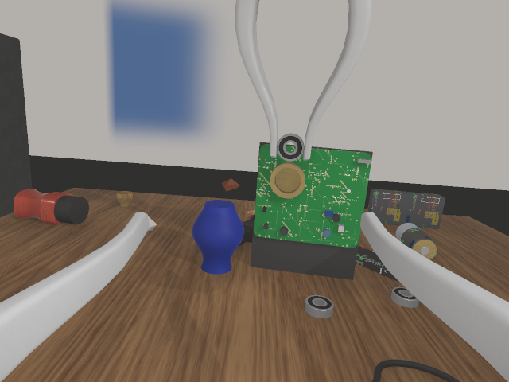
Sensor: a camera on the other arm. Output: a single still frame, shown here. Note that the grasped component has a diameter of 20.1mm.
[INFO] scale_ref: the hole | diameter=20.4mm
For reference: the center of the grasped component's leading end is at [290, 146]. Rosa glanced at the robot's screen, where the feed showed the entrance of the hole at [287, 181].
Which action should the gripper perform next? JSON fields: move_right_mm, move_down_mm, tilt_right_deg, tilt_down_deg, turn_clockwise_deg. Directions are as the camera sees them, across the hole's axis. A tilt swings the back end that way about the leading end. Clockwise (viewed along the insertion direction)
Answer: {"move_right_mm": -2.2, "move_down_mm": 28.4, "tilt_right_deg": 0, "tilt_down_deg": 0, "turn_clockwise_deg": 0}

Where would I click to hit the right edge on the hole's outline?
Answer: [300, 181]

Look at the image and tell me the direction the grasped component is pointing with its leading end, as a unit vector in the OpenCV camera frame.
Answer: [0.14, -0.22, 0.97]

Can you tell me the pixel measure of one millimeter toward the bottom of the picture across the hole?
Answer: 1.2

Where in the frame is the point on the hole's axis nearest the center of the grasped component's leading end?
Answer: [287, 183]

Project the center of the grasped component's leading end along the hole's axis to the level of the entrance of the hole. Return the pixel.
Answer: [291, 145]

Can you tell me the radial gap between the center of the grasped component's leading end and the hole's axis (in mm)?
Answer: 28.5 mm
